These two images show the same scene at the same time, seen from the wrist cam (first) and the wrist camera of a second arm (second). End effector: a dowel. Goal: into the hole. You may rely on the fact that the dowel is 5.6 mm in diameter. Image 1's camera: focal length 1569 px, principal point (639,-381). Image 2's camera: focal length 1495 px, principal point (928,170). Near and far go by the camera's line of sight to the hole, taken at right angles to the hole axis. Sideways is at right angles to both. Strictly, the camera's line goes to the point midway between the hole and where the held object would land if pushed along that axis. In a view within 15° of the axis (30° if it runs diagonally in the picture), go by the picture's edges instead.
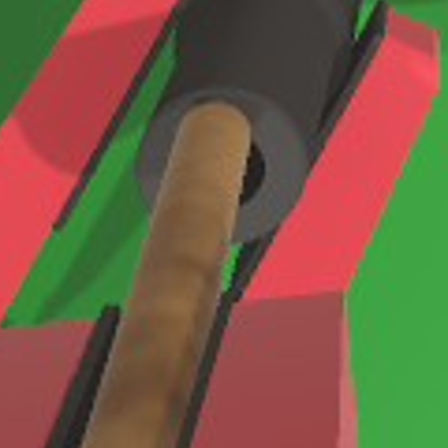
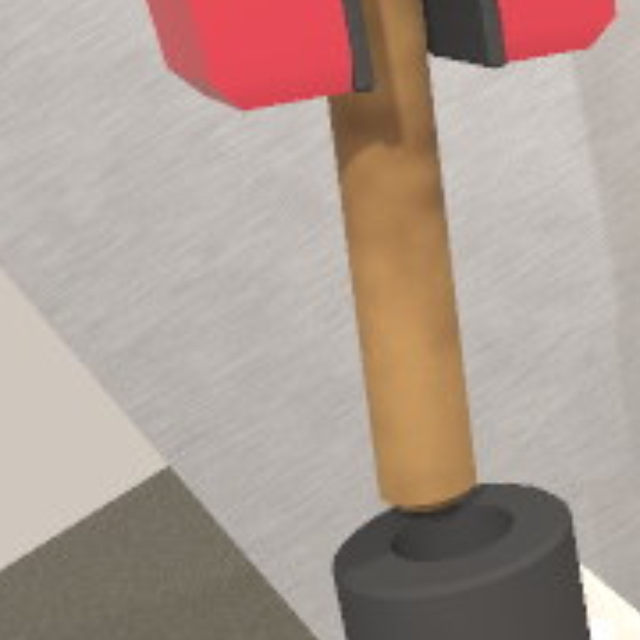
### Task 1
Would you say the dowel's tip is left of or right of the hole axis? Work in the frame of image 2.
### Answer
left
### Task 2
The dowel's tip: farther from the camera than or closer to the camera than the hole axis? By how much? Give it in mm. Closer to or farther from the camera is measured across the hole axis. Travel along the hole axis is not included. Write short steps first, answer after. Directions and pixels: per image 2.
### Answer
Image 2: leading end at (429,497), hole at (453,532)
Image 1: leading end at (215,132), hole at (220,169)
Let g be the gap along the axis, d the offset away from image 2's camera, and s the offset to the right in image 2
s ≈ -0.9 mm
In image 2 it looks 2.3 mm out along the axis: 0.91 g + 0.41 d = 2.3
In image 1 it looks -2.5 mm out along the axis: 0.48 g - 0.87 d - 0.1 s = -2.5
Solving: g = 1.0 mm, d = 3.5 mm
Answer: 3.5 mm farther
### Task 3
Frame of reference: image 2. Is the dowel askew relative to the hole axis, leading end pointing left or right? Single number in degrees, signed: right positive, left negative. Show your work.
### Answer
Leading end at (429,497)
20 mm back along its center line: (390,174)
If it were straight, that would be at (371,178)
The difference has a component of 18.7 px right
At about 18.5 px/mm, that's 18.7 / 18.5 = 1.0 mm
Its tail end leans asin(1.0 / 20) = 3° that way, so its leading end points left
Answer: -3
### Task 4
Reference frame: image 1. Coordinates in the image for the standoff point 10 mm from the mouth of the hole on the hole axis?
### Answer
(198,236)
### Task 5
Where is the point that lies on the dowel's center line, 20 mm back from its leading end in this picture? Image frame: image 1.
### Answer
(180,271)
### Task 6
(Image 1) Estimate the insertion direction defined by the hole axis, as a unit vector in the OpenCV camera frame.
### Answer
[-0.10, -0.14, 0.98]
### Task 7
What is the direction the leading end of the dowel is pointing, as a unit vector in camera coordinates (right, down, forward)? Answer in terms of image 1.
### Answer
[-0.15, -0.14, 0.98]
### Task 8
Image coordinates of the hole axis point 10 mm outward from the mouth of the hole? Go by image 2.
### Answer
(424,372)
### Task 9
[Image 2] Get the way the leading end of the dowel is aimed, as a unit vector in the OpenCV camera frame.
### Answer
[0.04, 0.98, 0.21]
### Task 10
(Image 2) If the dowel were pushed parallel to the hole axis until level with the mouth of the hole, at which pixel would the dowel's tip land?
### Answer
(432,512)
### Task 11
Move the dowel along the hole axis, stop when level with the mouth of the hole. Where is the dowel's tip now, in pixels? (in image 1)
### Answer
(217,126)
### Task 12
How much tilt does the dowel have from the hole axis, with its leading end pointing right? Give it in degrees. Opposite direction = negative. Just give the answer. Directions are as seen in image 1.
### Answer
-3
